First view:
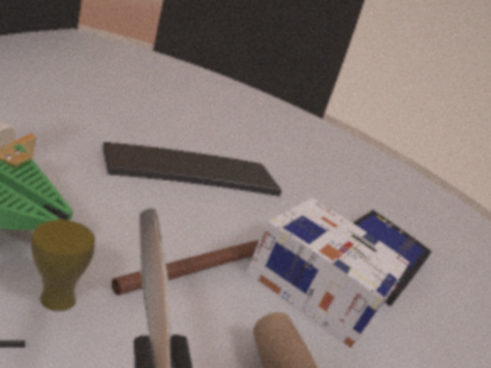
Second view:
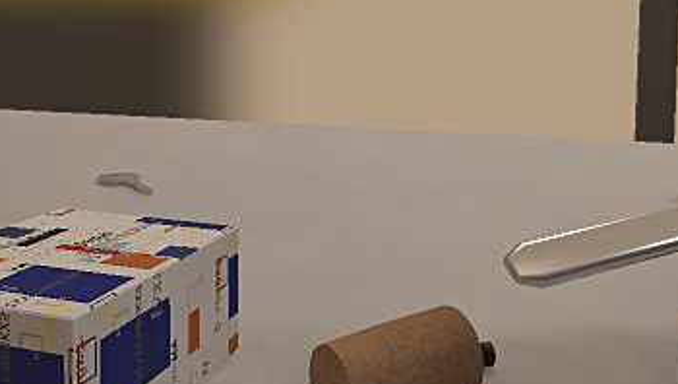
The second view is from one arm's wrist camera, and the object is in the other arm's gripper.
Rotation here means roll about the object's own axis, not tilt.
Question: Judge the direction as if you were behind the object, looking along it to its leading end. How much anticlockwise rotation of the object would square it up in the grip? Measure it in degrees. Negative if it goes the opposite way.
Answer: -23
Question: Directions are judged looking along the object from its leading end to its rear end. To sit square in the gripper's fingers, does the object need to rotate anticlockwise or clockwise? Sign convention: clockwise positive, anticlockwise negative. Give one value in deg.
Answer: -23
